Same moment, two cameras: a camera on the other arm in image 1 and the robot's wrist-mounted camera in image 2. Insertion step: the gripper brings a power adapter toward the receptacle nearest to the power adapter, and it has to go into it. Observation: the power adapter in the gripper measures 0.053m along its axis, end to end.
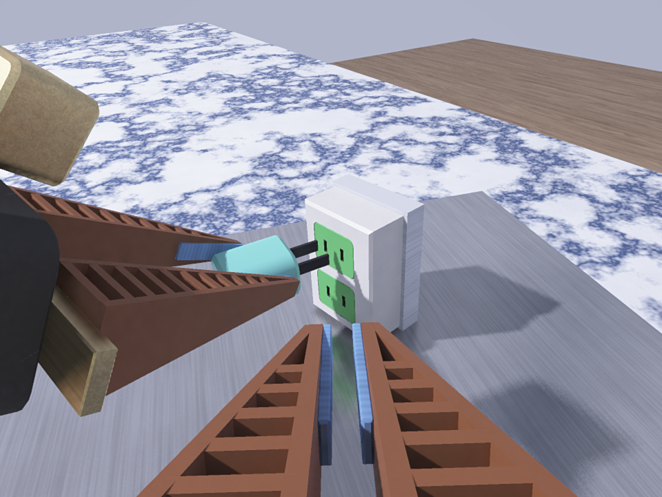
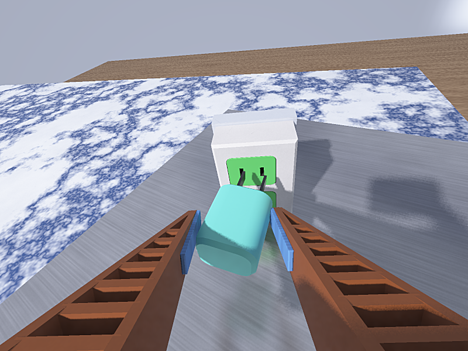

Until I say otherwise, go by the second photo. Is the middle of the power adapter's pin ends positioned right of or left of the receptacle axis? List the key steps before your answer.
Tip at [254, 176], receptacle at [251, 172]
Gap along the axis ≈ 8.5 mm
Pushed straight in, it lands at [254, 167]
Its miss has a component of 2.8 px right
Scale that way ≈ 1.61 px/mm
Offset = 2.8 / 1.61 = 1.7 mm
So: right

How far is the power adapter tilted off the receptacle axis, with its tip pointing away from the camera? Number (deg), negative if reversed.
-3

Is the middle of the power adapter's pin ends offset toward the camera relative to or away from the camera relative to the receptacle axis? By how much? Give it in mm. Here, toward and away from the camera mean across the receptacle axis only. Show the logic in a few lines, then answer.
The second photo: tip at [254, 176], receptacle at [251, 172]
The first photo: tip at [323, 251], receptacle at [333, 250]
Let g be the gap along the axis, d the offset away from the second photo's camera, and s the offset to the right in the second photo
s ≈ 1.8 mm
In the second photo it looks 2.5 mm out along the axis: 0.66 g + 0.75 d - 0.01 s = 2.5
In the first photo it looks -1.8 mm across the axis (down is positive): 0.72 d + 0.69 s = -1.8
Solving: g = 8.6 mm, d = -4.2 mm
So: toward, 4.2 mm

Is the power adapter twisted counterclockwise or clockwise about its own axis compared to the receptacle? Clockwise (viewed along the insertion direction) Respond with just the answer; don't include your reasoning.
clockwise

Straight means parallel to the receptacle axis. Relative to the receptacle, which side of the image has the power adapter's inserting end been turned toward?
Right
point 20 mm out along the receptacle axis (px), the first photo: [303, 266]
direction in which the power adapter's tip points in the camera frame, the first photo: [0.89, -0.30, 0.34]
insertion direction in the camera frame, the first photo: [0.74, -0.39, 0.55]
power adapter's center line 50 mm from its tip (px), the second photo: [226, 254]
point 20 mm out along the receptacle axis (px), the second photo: [251, 195]
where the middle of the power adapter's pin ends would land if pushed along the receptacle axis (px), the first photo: [335, 245]

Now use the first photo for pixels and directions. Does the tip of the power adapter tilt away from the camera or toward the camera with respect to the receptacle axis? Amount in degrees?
toward, 13 degrees

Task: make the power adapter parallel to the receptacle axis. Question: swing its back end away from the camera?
no

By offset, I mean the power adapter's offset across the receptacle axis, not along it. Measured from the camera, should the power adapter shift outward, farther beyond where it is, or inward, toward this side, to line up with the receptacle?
Outward

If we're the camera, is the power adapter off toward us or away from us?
toward us

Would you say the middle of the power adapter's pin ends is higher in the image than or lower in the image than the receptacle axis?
higher

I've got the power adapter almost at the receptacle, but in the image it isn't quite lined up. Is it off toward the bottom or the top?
top
